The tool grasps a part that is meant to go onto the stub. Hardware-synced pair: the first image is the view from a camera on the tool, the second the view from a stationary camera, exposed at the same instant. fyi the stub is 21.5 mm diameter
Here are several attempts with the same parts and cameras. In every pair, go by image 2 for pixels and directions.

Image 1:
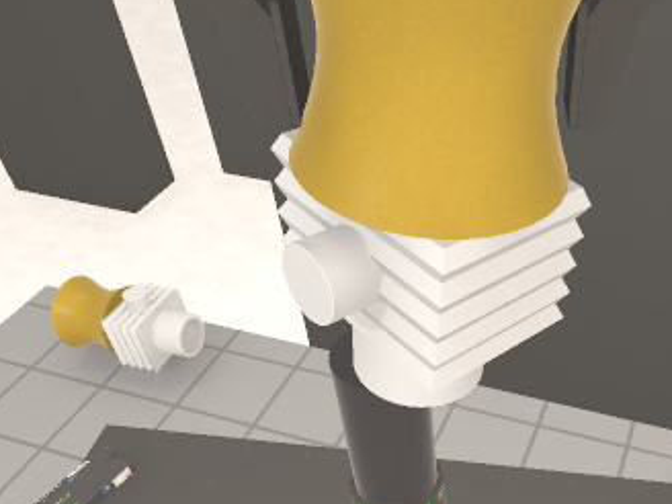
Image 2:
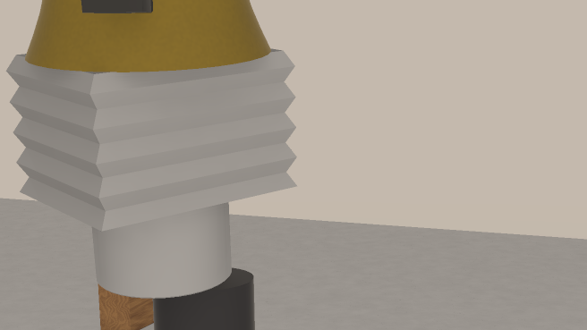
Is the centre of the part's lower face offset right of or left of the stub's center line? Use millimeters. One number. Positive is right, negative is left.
-8

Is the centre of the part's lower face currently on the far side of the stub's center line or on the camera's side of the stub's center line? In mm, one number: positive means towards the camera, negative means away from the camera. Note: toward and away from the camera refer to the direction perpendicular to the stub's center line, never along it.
+8
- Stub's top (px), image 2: [203, 278]
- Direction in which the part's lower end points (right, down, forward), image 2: [0.01, 0.95, 0.32]
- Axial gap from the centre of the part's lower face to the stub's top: 3 mm

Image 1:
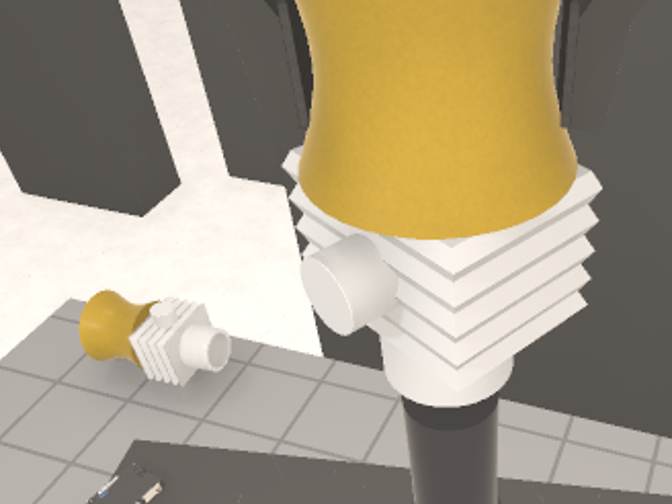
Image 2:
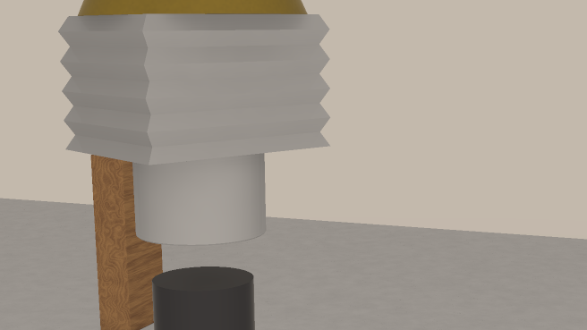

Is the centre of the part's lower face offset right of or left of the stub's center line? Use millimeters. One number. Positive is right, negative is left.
0

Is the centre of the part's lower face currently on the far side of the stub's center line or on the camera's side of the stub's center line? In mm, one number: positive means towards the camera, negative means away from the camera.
0
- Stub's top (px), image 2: [203, 278]
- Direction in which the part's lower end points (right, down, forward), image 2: [0.01, 0.98, 0.21]
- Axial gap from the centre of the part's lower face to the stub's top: 10 mm

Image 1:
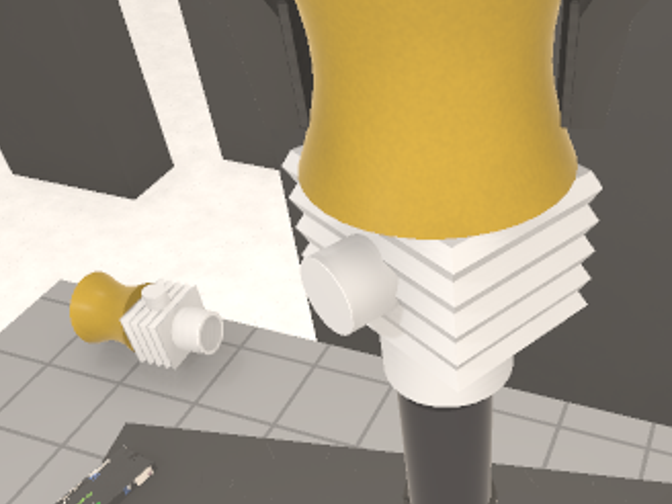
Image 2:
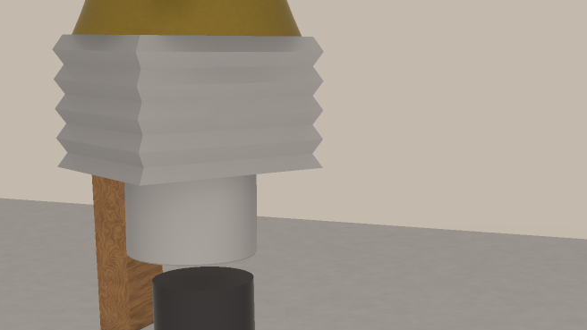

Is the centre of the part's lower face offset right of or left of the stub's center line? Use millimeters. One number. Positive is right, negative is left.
-2

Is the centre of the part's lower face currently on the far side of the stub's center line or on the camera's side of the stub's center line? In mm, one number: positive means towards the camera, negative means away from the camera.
+1
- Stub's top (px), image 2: [203, 278]
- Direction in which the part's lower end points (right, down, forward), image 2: [-0.01, 0.98, 0.20]
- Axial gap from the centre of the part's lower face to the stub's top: 6 mm

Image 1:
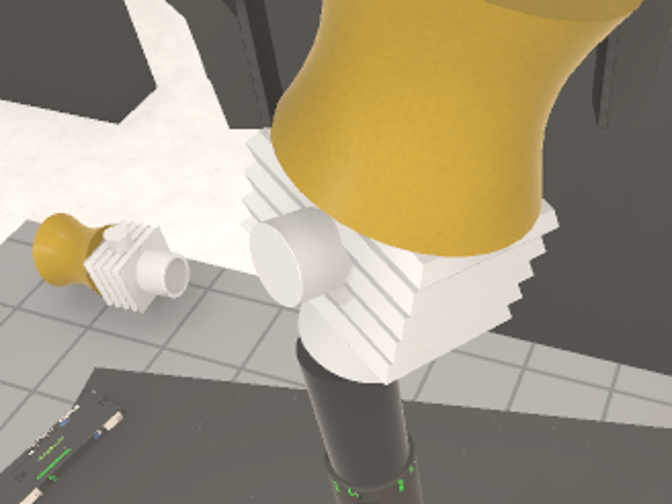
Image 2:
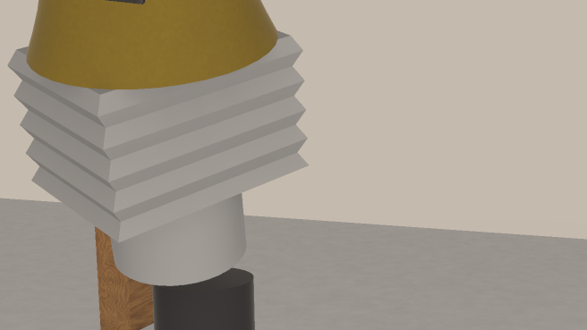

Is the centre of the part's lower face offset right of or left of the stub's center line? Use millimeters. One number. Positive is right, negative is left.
-4

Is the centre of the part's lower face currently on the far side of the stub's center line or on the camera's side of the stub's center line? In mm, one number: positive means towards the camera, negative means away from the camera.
+5
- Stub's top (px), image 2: [203, 278]
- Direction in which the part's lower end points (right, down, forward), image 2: [0.04, 0.86, 0.51]
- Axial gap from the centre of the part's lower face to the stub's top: 7 mm
